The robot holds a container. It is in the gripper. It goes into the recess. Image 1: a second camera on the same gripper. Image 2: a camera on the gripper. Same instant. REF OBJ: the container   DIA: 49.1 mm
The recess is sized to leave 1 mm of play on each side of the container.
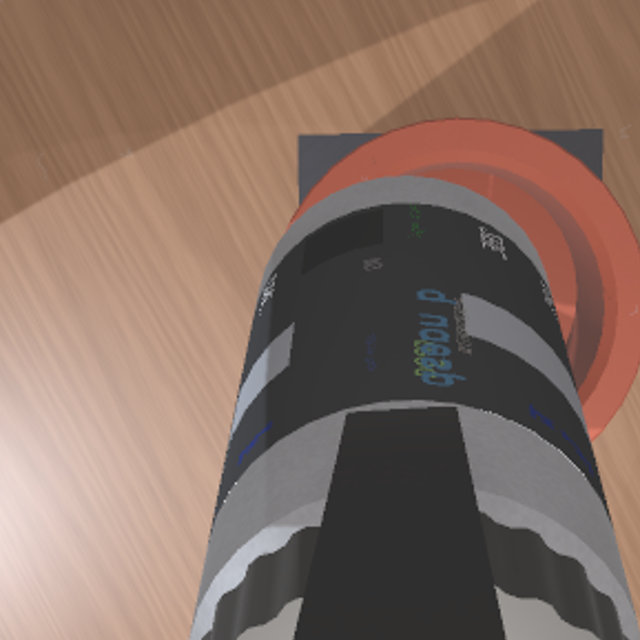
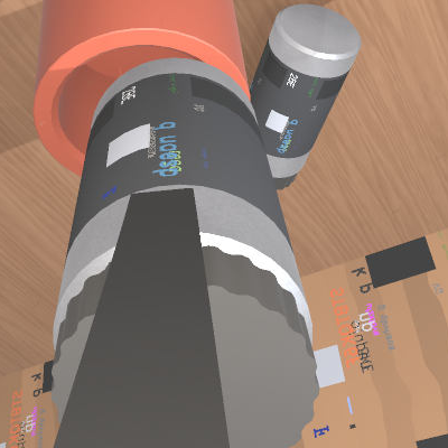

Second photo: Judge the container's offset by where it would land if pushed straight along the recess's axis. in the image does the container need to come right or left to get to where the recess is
left

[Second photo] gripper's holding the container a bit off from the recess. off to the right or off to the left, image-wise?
to the right

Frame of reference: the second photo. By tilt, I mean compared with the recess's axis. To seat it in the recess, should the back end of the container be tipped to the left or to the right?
right

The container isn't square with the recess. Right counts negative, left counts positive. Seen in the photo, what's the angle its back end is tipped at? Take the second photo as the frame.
1.5°

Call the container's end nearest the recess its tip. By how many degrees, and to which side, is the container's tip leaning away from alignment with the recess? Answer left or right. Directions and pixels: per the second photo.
1.5 degrees, right

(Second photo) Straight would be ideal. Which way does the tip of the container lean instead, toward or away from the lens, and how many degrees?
Away from the lens, 20.0°

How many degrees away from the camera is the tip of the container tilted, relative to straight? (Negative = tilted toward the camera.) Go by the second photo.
20.0°

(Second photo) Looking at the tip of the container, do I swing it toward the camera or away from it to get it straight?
Toward
